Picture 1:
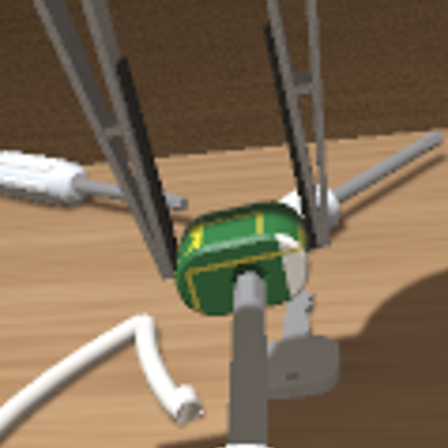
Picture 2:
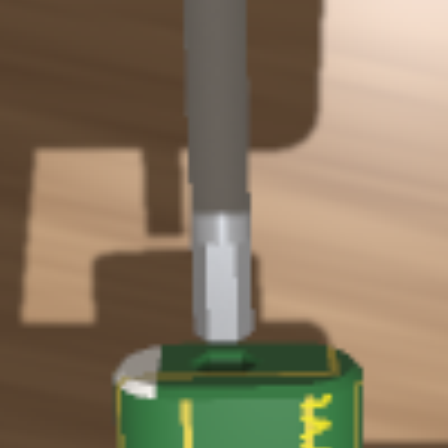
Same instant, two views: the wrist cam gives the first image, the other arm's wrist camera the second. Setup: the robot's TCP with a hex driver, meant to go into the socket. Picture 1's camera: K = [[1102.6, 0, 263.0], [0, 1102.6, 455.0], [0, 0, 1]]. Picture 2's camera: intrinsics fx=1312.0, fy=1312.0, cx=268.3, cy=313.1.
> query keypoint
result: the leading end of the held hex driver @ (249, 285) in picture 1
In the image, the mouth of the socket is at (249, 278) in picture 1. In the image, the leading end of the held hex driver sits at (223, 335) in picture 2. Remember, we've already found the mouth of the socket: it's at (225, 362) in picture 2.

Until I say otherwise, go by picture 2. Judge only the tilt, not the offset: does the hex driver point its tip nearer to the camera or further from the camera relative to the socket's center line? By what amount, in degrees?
0°
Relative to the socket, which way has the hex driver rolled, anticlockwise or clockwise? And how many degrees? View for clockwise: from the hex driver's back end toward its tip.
Can't tell exactly from this view: somewhere between 16° clockwise and 15° anticlockwise. I'd look again from closer, or from another side.
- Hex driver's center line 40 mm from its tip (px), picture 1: (247, 405)
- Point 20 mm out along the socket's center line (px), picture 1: (247, 331)
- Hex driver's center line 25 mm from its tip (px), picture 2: (216, 81)
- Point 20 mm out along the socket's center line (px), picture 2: (221, 164)
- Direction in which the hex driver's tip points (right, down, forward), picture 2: [0.01, 0.95, 0.30]
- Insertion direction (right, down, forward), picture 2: [0.01, 0.95, 0.31]
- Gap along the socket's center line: 2.8 mm
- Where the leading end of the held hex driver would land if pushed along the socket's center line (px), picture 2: (224, 362)
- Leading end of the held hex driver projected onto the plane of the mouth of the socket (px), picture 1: (250, 278)
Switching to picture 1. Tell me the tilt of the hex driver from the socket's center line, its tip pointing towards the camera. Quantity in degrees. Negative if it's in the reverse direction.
0
